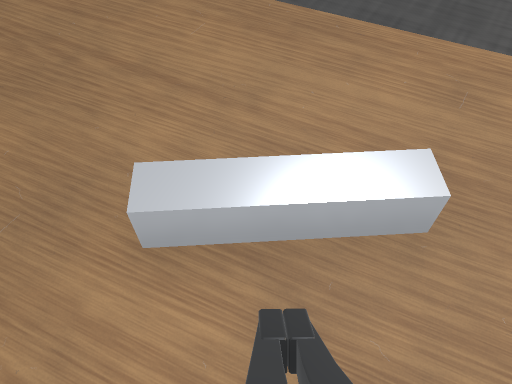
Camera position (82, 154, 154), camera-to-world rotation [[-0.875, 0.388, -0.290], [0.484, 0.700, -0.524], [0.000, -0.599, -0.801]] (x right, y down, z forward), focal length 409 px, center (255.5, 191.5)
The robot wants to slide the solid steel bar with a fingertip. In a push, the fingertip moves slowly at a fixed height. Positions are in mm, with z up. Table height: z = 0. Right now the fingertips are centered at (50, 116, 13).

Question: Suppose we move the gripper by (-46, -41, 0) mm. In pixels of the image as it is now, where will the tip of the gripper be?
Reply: (325, 191)

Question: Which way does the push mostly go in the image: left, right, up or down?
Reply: up

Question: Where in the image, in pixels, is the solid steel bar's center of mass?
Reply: (285, 198)

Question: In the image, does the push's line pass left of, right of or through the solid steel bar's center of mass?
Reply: Right of it

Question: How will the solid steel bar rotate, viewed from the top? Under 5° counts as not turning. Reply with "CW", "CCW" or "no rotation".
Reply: CCW

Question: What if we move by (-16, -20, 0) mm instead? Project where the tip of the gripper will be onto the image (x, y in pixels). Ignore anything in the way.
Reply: (291, 259)

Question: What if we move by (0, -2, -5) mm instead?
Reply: (279, 324)
